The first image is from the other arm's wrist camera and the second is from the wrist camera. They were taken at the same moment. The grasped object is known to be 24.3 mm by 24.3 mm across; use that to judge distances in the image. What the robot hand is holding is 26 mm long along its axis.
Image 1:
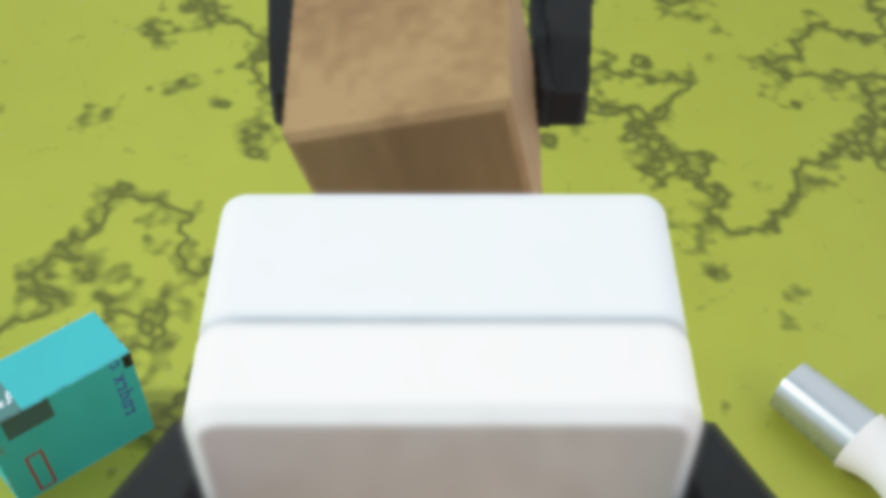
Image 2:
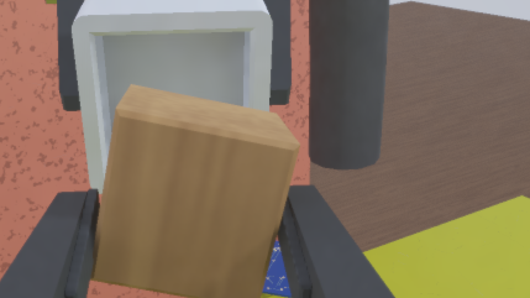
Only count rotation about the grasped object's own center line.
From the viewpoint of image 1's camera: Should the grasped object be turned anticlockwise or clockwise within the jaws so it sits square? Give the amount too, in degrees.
Clockwise, 13°
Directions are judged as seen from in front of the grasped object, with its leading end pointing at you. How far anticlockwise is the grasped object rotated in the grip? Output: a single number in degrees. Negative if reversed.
+13
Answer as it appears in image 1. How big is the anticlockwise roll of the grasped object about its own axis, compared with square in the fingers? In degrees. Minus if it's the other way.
+13
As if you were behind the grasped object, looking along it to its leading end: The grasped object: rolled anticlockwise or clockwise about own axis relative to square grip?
Clockwise
